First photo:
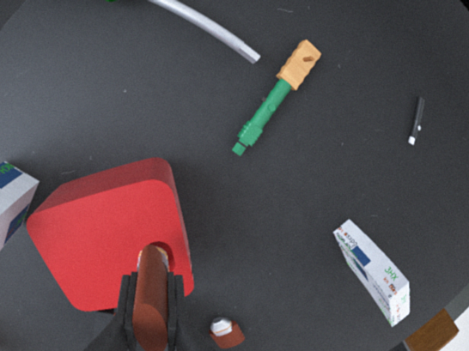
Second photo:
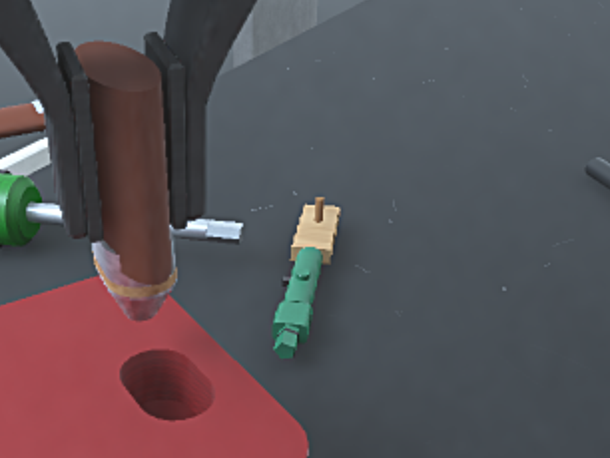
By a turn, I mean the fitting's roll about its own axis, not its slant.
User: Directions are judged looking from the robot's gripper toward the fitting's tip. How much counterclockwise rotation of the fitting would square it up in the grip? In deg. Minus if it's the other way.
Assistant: -6
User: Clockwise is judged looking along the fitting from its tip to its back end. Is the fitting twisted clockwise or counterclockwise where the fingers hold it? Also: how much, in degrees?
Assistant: clockwise, 6°
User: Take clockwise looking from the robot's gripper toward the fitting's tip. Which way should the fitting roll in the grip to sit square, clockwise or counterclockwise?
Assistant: clockwise
